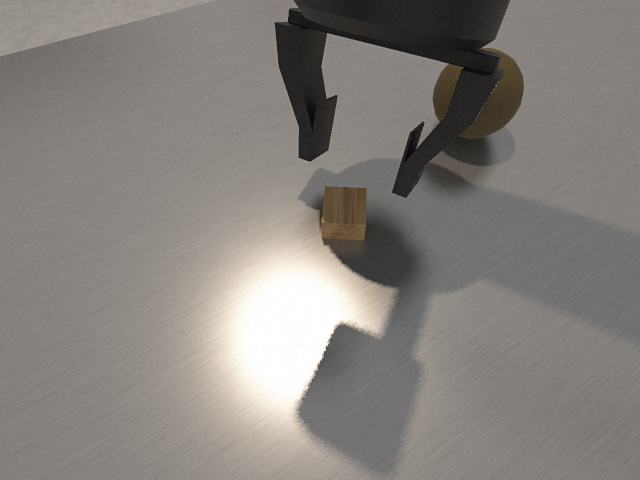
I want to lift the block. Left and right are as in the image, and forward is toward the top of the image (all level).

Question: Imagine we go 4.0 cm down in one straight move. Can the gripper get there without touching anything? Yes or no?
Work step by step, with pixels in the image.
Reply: Path of the gripper's tip: (357, 170) to (353, 219)
Height above the table: 2.3 cm to -1.7 cm
After 2.1 cm, a finger hits the table at (318, 173).
Answer: No
